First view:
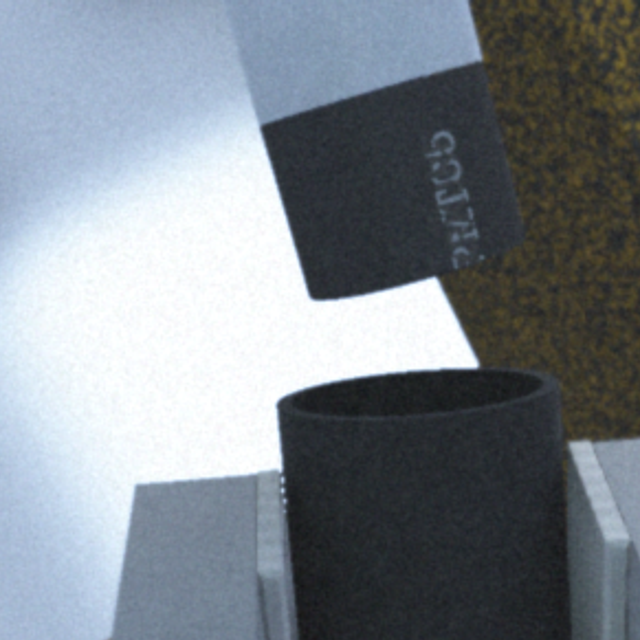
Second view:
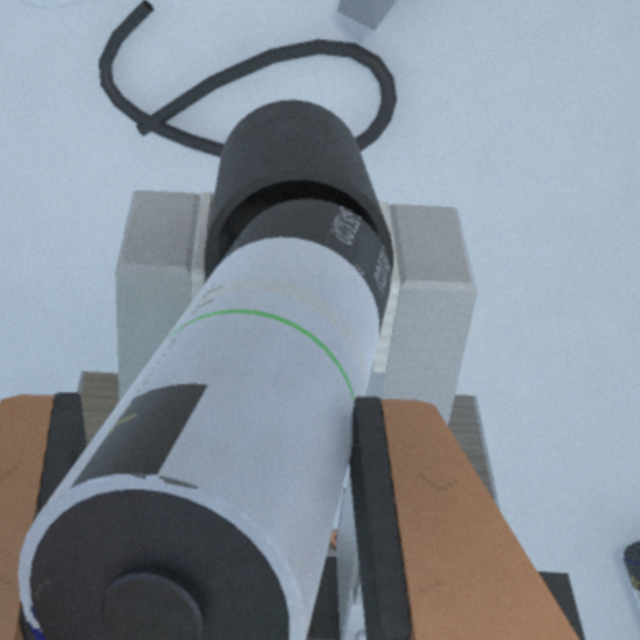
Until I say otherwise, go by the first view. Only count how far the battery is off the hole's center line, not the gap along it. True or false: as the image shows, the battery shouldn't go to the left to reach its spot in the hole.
False
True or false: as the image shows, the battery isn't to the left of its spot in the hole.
True
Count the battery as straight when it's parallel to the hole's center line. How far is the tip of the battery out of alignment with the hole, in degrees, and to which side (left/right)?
11.0 degrees, right
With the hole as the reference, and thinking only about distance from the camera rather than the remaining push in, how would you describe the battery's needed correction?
Closer to the camera
